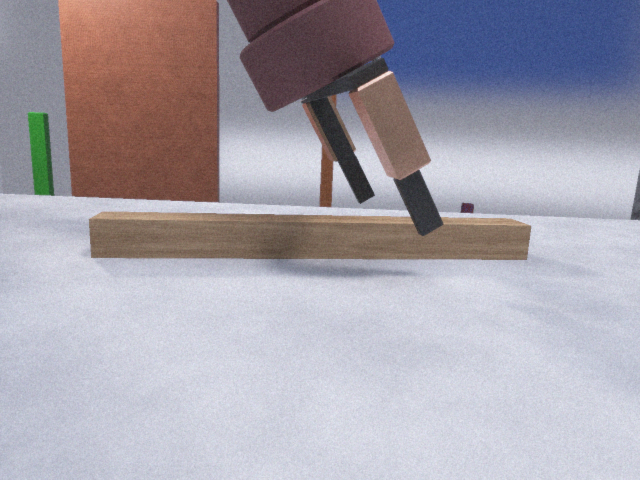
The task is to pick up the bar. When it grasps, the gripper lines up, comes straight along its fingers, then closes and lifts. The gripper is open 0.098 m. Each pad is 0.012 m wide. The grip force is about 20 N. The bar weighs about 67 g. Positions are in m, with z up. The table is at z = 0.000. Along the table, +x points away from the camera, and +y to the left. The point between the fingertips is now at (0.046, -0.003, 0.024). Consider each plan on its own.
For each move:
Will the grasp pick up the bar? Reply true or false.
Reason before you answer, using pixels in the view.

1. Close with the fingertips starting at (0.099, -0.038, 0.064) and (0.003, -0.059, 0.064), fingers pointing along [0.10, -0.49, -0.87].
Open fingertips: (439, 141) and (531, 146)
Their height above the table: 0.064 m
Way in: clear.
Between the pads: nothing. They close 0.047 m short of it.
Answer: false

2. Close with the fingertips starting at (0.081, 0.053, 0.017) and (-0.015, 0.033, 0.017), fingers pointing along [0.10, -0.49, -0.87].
Open fingertips: (299, 209) and (335, 243)
Their height above the table: 0.017 m
Way in: clear.
The fingers overlap it by 0.007 m from their tips.
Width at the pads: 0.023 m
Once gripped, the pads press on it about 5° from head-on.
Weight: about 67 g
Center of mass: (320, 236)
The pads can hold that.
Answer: true
